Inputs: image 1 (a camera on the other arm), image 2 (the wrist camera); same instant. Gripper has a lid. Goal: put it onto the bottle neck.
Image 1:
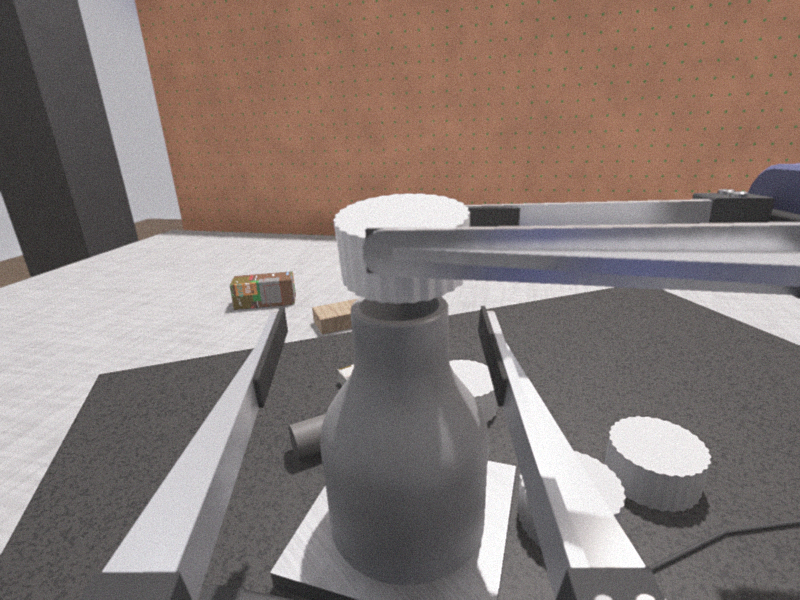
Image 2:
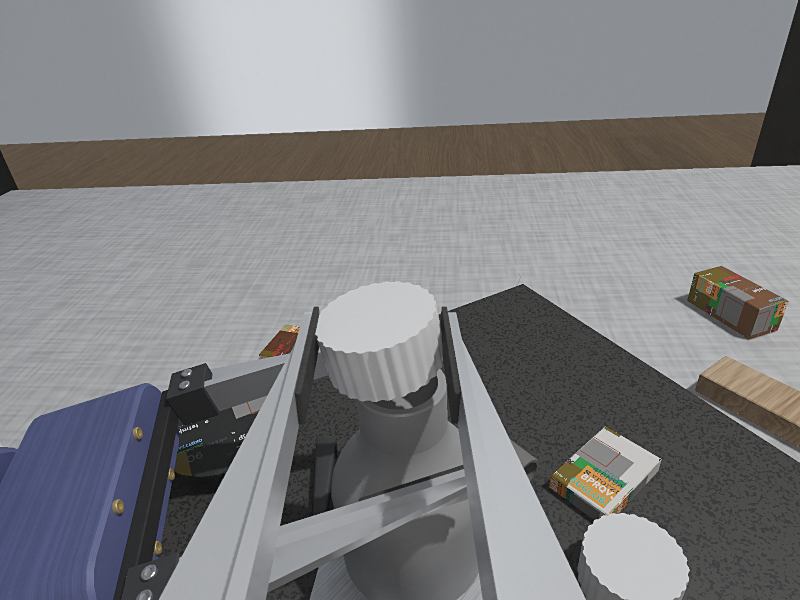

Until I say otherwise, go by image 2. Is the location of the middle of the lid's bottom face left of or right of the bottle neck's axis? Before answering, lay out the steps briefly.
Bottom at [386, 360], bottle neck at [400, 382]
Gap along the axis ≈ 13.0 mm
Pushed straight on, it lands at [389, 389]
Its miss has a component of 11.4 px left
Scale that way ≈ 2.77 px/mm
Offset = 11.4 / 2.77 = 4.1 mm
=> left
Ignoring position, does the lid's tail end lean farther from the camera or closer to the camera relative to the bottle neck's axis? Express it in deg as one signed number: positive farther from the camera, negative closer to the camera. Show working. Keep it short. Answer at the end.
If it were straight, the lid would be seen about 52° from end-on
It's seen about 53° from end-on
Its tail end leans 53 - 52 = 1° farther from the camera, so its bottom points closer to the camera
=> 1
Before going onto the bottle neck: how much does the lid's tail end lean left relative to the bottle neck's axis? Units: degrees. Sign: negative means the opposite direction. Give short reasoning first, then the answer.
Bottom at [386, 360]
10 mm back along its center line: [380, 337]
If it were straight, that would be at [384, 337]
The difference has a component of 3.8 px left
At about 2.97 px/mm, that's 3.8 / 2.97 = 1.3 mm
Its tail end leans asin(1.3 / 10) = 7° that way, so its bottom points right
=> 7
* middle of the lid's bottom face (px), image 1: [404, 272]
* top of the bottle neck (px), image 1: [399, 304]
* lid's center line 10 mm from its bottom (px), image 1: [403, 243]
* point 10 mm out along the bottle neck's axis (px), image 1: [398, 276]
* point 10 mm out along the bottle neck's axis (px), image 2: [398, 361]
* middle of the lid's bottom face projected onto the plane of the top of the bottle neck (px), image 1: [406, 309]
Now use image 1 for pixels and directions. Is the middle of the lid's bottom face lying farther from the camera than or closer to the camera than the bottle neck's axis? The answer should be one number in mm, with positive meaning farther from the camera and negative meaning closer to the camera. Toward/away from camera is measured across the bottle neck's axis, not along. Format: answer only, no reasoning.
-4.4
